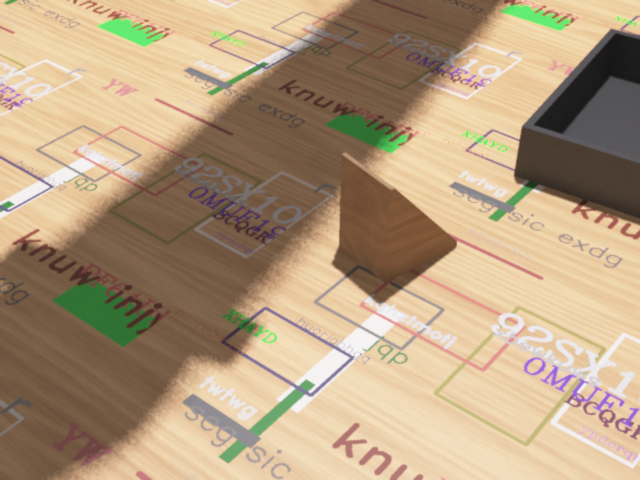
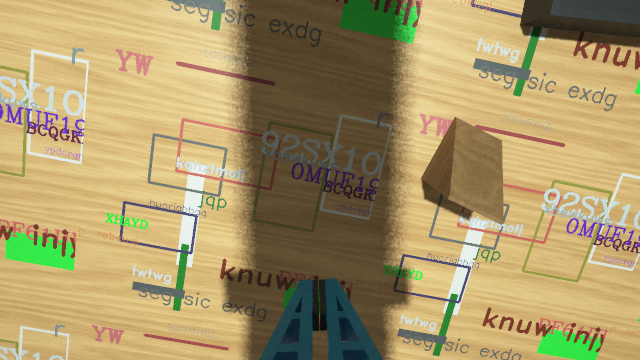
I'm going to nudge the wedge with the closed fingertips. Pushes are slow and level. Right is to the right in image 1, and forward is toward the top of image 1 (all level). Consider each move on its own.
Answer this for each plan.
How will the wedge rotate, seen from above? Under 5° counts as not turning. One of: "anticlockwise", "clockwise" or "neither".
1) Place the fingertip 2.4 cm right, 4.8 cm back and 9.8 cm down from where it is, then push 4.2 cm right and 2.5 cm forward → clockwise
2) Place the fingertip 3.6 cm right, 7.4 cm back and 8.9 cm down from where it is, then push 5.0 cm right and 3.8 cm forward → anticlockwise
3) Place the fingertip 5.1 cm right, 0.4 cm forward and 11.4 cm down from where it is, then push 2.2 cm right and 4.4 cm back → anticlockwise
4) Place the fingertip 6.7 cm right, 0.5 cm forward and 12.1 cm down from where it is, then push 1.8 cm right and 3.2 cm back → clockwise
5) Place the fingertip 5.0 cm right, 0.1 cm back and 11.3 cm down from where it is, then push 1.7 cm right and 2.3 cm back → anticlockwise
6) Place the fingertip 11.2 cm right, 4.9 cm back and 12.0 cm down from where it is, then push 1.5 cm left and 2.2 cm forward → anticlockwise
